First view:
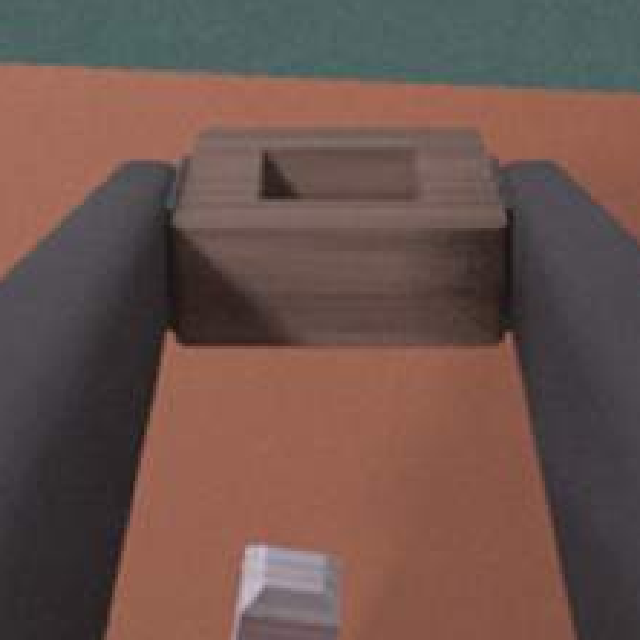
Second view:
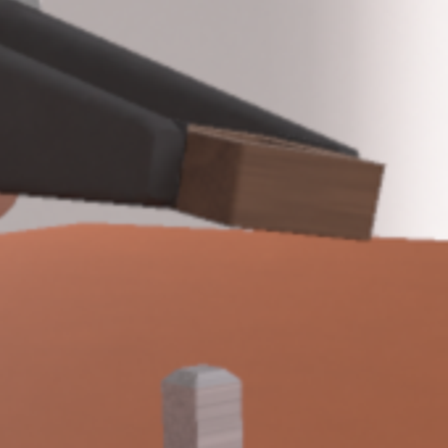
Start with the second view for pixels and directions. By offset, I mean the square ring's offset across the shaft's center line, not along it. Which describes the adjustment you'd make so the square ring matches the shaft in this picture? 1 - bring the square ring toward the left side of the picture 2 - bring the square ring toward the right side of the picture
1
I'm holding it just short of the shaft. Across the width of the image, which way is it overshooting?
To the right.
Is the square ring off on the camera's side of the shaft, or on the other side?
the camera's side
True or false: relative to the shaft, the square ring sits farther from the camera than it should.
False
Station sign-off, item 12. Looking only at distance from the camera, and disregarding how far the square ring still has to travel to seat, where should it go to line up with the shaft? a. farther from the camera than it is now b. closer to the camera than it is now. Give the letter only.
a
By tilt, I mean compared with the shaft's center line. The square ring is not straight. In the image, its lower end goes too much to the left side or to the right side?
left
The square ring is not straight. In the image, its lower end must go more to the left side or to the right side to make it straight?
right
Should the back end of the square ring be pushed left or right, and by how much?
Left, 11°
